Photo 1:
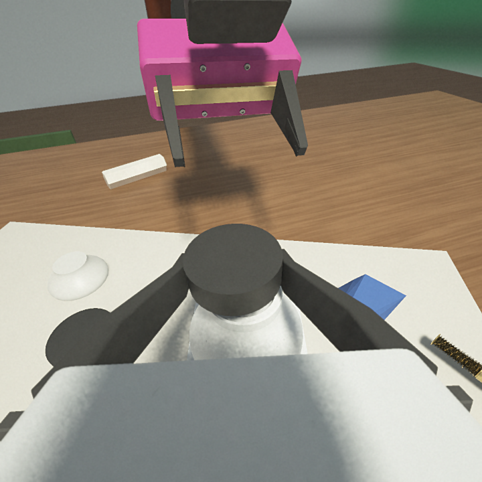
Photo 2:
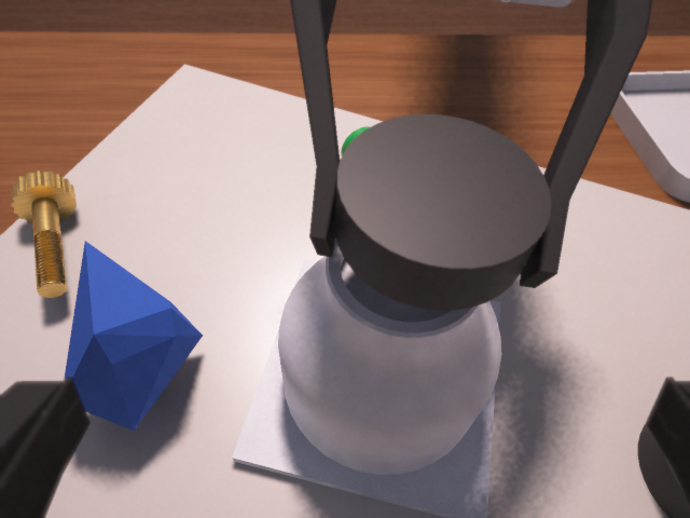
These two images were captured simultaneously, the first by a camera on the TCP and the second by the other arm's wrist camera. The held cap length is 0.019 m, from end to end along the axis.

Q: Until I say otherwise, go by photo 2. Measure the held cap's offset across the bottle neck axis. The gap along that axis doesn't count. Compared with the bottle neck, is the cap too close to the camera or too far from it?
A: Too far
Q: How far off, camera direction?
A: 3 mm too far from the camera.
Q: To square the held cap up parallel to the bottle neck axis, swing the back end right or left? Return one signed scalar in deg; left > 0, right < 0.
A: 1
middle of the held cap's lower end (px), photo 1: (234, 276)
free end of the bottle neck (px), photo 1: (243, 289)
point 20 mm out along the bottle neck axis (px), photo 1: (242, 269)
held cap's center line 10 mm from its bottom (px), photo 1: (233, 265)
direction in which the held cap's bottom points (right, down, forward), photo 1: [0.05, 0.75, 0.66]
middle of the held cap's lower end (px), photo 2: (430, 228)
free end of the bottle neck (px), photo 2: (405, 264)
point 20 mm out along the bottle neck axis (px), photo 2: (415, 223)
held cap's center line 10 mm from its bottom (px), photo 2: (437, 204)
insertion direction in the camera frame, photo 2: [-0.05, 0.60, 0.80]
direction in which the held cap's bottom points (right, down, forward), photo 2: [-0.06, 0.61, 0.79]
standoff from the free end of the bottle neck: 16 mm
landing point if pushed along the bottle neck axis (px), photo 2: (421, 260)
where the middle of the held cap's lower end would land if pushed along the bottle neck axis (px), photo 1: (236, 293)
